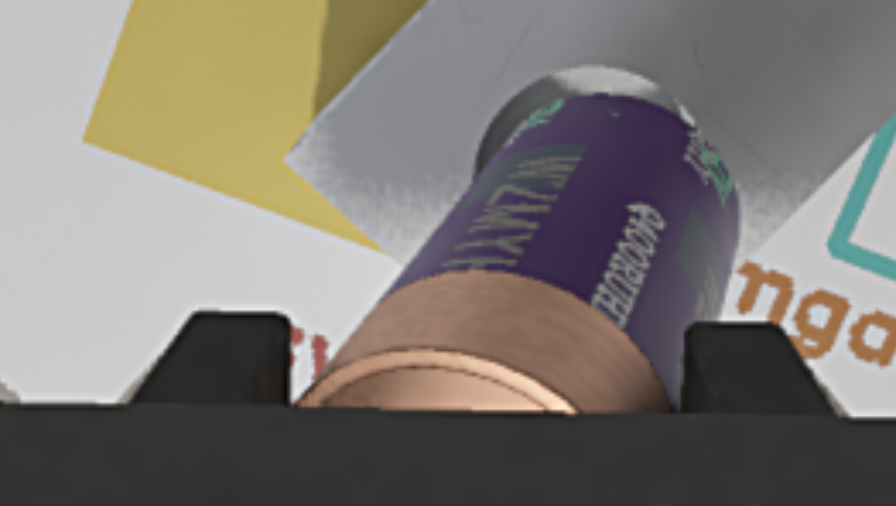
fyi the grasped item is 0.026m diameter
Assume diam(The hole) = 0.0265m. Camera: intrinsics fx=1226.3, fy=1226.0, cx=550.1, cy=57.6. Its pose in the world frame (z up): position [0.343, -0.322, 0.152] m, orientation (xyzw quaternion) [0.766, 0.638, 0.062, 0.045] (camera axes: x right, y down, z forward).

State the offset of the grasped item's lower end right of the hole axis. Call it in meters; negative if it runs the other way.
0.0013
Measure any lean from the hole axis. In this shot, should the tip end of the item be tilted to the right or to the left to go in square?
It should be tilted to the left.
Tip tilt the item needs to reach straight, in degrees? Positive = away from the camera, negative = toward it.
+4°
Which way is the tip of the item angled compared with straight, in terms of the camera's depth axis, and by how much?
Toward the camera, 4°
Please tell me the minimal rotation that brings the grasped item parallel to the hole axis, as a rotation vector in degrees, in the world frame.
[-18, -6, 0]
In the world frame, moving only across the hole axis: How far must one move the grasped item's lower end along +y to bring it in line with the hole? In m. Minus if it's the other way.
-0.0013
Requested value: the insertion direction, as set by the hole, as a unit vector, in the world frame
[0.00, 0.00, -1.00]
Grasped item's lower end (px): [612, 212]
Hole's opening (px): [591, 184]
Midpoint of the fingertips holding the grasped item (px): [486, 427]
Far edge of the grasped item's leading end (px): [649, 325]
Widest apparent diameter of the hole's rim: 239 px
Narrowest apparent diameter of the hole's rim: 230 px
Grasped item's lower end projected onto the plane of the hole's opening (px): [603, 184]
